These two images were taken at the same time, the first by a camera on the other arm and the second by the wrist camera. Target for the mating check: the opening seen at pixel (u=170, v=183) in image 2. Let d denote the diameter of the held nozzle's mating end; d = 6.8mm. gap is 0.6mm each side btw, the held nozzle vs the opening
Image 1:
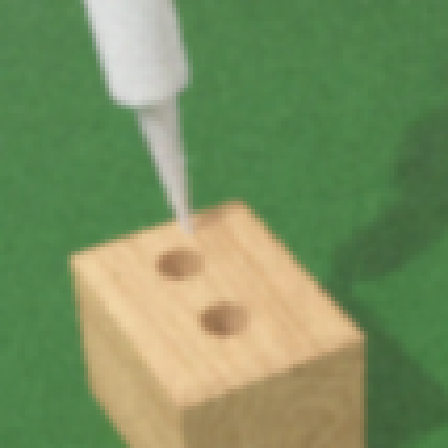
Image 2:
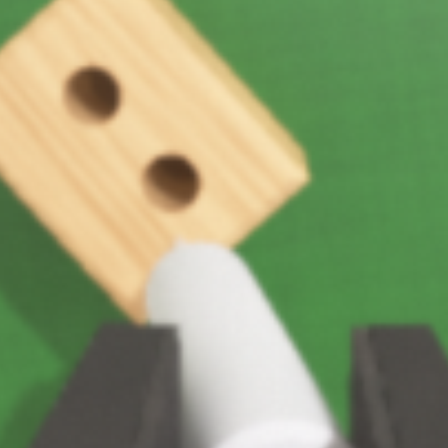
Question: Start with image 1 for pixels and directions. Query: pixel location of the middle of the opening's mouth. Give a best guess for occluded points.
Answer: (180, 263)
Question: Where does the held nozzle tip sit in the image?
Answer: (188, 231)
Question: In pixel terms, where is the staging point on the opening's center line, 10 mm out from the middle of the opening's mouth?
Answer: (176, 212)
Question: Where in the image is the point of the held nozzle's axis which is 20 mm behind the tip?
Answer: (161, 125)
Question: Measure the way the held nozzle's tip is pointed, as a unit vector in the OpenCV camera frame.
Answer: [0.17, 0.78, 0.60]
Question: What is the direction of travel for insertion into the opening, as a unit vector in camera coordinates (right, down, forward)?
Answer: [0.02, 0.77, 0.64]
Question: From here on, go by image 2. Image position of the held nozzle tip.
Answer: (179, 242)
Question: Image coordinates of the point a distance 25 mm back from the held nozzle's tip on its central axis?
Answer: (197, 289)
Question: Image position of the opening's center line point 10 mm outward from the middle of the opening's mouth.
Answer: (164, 196)
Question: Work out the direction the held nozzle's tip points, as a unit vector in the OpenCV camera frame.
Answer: [-0.13, -0.08, 0.99]
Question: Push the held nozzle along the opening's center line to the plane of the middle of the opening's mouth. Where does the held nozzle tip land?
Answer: (179, 242)
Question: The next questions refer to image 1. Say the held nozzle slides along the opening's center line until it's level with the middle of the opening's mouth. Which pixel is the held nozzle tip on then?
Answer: (188, 232)
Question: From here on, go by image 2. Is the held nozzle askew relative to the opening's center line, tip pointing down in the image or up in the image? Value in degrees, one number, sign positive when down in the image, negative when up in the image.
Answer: 0
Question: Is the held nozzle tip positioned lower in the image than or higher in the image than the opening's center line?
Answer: lower
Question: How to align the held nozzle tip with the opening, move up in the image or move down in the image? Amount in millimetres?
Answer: 8.0 mm up
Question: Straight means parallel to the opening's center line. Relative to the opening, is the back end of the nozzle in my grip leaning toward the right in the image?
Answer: Yes
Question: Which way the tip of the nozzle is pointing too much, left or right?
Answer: It points too much to the left.
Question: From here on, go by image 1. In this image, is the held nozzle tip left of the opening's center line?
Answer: no
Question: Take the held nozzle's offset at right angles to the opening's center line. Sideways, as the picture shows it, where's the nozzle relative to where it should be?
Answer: Too far right
